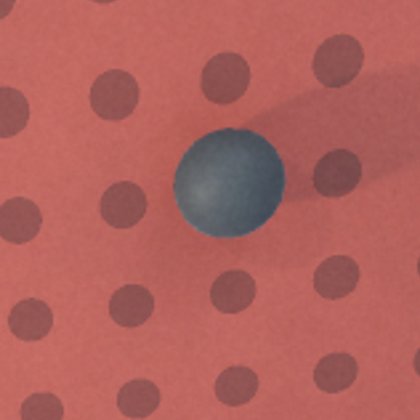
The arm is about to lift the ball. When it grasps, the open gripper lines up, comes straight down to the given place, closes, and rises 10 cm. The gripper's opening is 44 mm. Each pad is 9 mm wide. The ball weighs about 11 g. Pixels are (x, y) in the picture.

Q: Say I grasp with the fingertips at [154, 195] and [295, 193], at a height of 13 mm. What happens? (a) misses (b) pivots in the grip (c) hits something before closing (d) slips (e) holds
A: e
